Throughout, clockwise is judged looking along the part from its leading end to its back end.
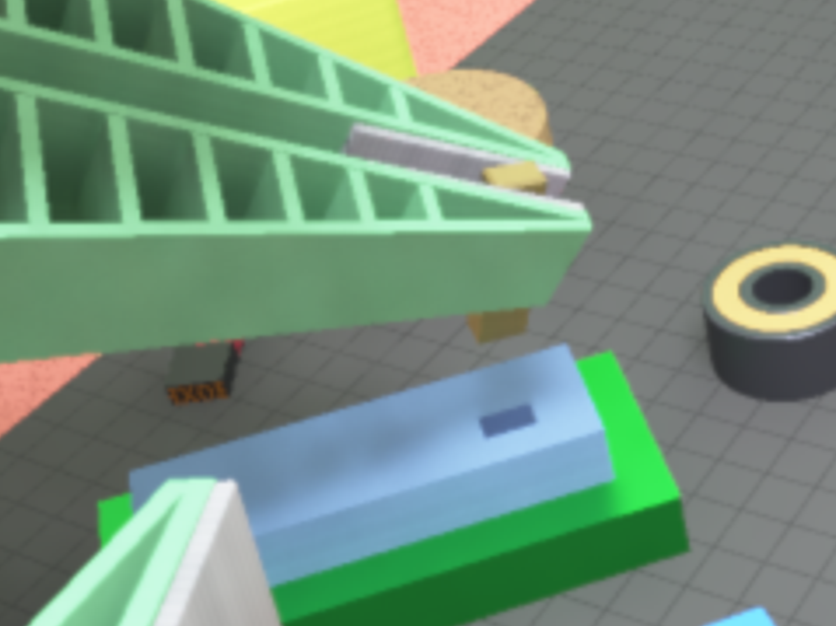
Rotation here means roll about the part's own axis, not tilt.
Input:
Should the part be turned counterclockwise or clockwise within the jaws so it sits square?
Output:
counterclockwise
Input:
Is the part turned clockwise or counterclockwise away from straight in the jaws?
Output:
clockwise
